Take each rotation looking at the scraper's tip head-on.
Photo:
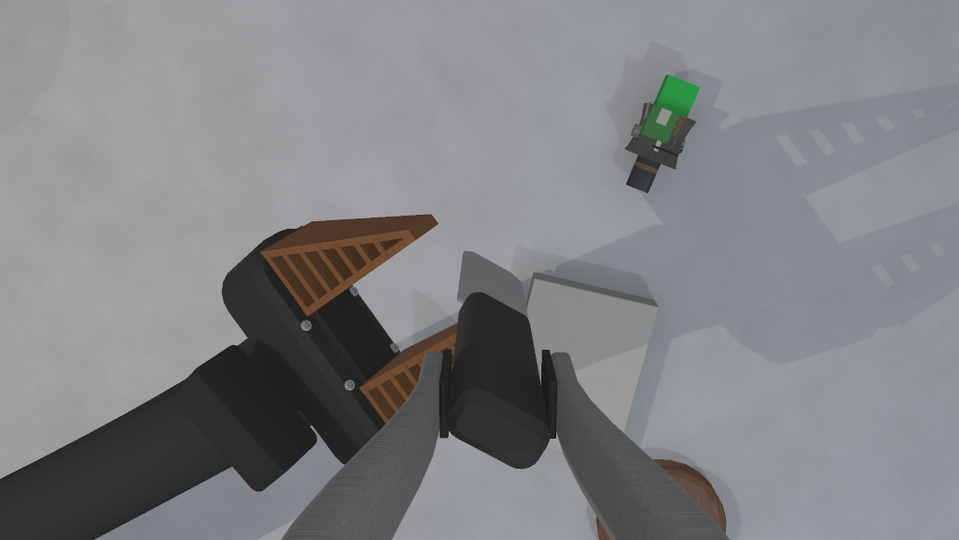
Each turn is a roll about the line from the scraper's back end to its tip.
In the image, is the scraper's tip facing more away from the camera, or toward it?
away
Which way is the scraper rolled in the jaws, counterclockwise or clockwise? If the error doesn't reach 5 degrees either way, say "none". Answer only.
counterclockwise
